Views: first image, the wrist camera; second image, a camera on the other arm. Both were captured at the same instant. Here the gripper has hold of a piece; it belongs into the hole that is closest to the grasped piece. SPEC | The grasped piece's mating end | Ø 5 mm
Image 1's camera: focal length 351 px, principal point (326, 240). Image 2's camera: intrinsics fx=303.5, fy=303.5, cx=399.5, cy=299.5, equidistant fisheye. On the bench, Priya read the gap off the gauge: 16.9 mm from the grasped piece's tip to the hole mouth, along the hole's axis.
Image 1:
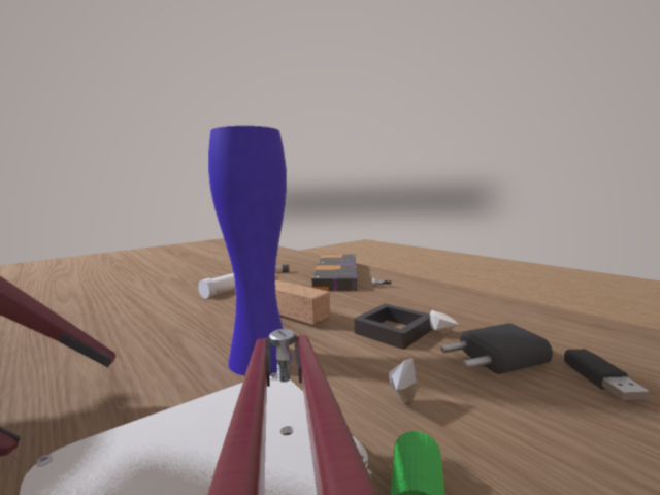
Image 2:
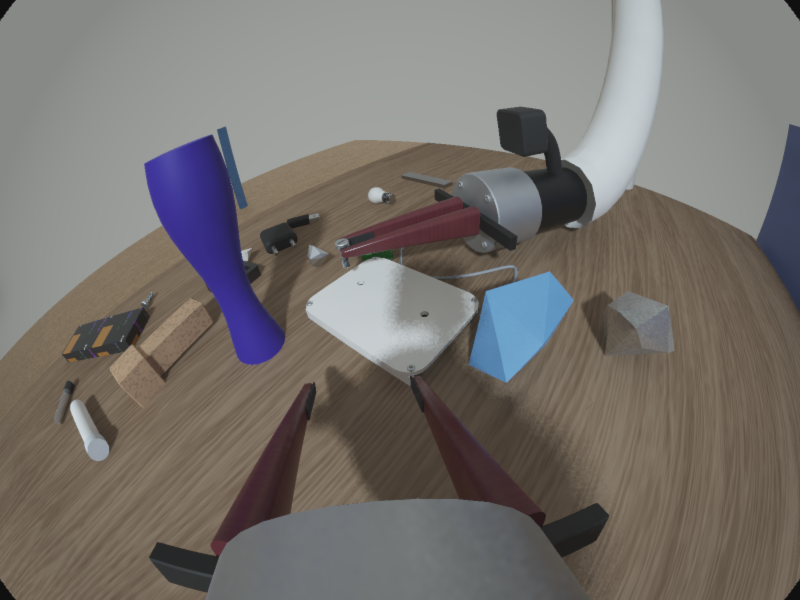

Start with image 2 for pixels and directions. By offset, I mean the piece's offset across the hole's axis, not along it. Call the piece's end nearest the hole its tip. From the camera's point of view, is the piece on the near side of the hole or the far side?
The near side.
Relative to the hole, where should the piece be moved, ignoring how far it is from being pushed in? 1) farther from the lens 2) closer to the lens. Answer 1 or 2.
1
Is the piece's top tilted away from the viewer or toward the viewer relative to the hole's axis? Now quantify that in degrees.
0°
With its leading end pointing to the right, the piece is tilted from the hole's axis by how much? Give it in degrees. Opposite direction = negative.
0
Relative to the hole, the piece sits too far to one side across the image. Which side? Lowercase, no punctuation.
left
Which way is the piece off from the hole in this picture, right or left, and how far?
Left, 7 mm
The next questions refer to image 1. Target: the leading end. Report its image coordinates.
(284, 379)
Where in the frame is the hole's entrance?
(287, 430)
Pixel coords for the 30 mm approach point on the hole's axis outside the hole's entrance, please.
(283, 357)
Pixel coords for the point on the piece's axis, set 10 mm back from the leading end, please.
(283, 356)
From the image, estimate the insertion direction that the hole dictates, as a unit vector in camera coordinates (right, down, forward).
[0.03, 0.99, 0.16]
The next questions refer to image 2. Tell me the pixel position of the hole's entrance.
(360, 282)
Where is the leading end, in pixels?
(346, 266)
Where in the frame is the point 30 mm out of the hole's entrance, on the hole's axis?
(353, 246)
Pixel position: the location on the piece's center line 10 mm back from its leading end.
(343, 253)
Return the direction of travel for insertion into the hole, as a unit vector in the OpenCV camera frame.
[0.08, 0.76, 0.64]
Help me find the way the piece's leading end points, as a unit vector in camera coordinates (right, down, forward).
[0.08, 0.76, 0.64]
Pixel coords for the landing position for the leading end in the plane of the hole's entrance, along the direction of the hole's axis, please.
(350, 286)
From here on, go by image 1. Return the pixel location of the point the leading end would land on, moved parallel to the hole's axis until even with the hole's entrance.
(286, 418)
